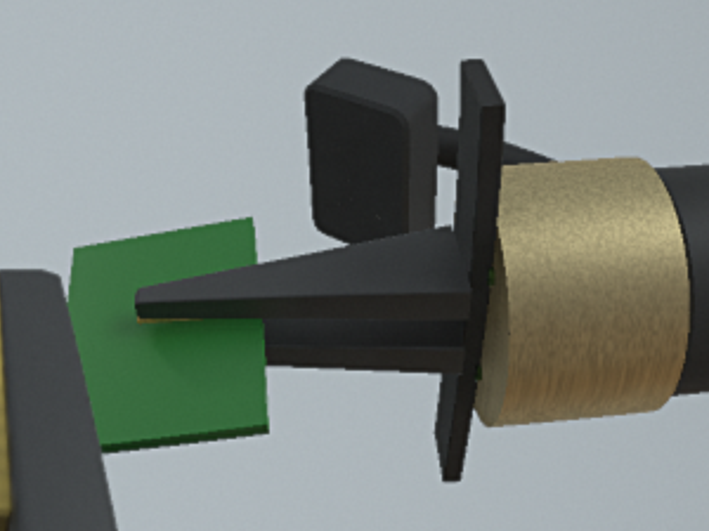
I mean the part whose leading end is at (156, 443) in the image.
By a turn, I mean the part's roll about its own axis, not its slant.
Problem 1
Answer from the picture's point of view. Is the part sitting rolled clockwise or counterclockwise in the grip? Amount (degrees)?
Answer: counterclockwise, 6 deg

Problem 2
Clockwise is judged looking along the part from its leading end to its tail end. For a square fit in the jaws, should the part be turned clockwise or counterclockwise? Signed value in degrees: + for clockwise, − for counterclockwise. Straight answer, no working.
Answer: 6
